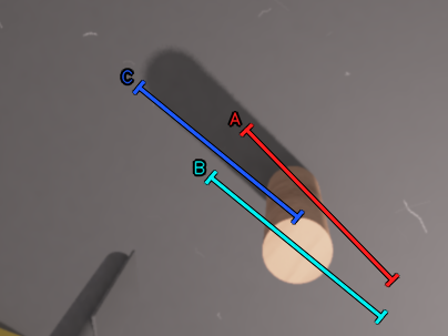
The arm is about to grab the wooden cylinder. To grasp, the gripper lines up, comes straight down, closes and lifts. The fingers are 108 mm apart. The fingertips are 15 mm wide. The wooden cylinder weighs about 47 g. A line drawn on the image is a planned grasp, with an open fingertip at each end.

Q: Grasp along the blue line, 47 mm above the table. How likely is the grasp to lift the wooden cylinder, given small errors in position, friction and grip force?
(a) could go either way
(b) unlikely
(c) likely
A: b
